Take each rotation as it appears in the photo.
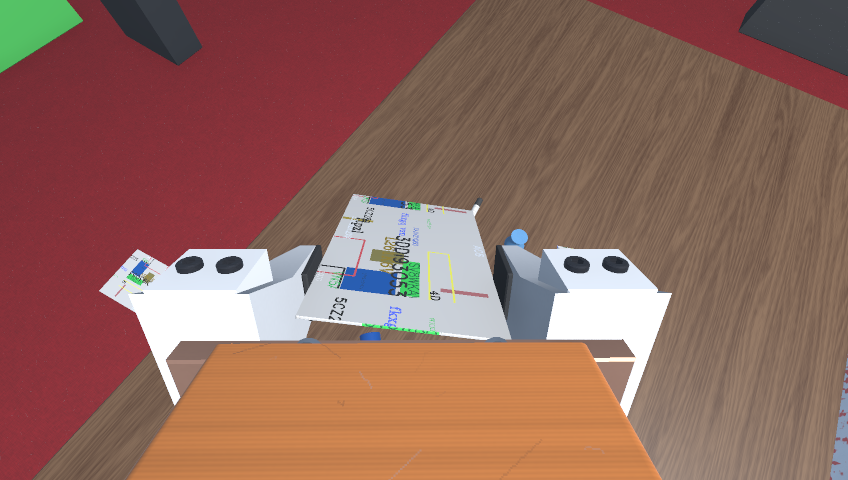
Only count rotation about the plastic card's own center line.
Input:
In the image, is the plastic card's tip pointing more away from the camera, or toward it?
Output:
Away

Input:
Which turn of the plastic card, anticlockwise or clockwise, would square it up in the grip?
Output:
Anticlockwise
